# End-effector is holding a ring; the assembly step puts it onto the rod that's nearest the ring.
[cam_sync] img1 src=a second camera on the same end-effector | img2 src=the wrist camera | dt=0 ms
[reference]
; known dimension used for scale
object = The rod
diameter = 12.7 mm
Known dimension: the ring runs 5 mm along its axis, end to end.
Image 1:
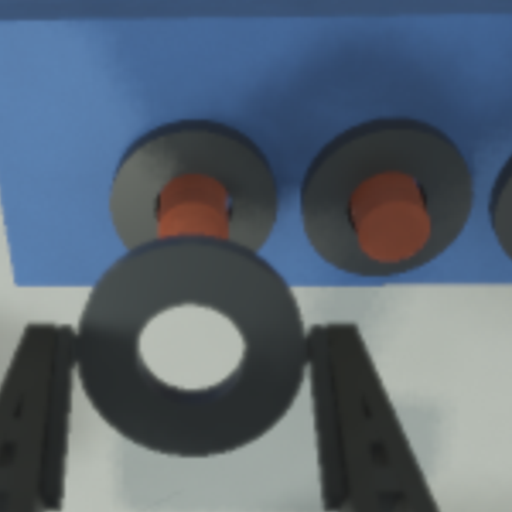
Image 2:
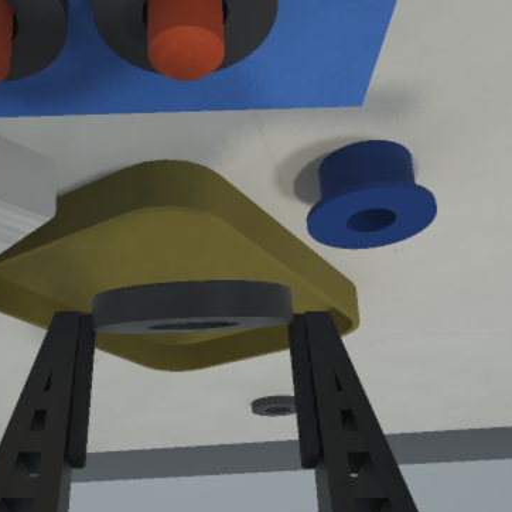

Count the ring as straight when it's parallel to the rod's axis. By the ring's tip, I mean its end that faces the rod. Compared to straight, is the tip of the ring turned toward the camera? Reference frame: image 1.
No

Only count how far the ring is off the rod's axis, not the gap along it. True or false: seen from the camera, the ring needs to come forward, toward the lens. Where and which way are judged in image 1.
False

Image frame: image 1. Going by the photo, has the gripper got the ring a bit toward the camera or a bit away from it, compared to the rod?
A bit toward the camera, 8 mm.
